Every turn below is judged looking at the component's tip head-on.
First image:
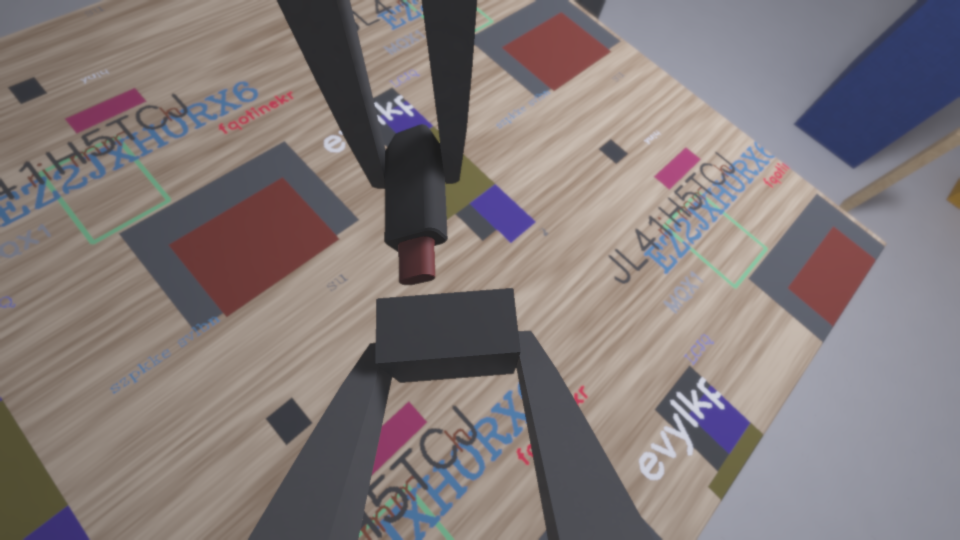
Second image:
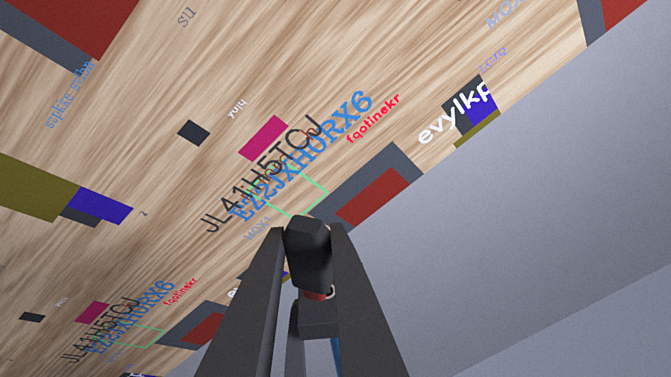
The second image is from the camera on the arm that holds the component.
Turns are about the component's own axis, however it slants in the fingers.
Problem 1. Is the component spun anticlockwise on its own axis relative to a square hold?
yes
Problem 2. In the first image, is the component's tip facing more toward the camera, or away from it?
toward
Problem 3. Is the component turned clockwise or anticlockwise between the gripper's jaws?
anticlockwise
